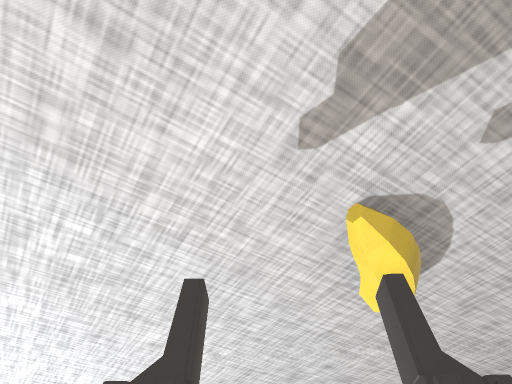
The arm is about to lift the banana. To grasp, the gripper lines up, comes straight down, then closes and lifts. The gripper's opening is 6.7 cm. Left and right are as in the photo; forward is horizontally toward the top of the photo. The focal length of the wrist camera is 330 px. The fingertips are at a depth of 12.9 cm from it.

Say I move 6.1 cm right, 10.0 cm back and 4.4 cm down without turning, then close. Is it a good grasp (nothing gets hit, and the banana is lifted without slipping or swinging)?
No.

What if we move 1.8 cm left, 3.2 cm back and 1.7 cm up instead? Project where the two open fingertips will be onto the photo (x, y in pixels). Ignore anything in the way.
[166, 368] and [327, 365]

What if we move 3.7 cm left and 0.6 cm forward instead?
[107, 279] and [283, 275]

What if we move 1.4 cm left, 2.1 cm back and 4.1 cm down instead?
[192, 244] and [319, 241]
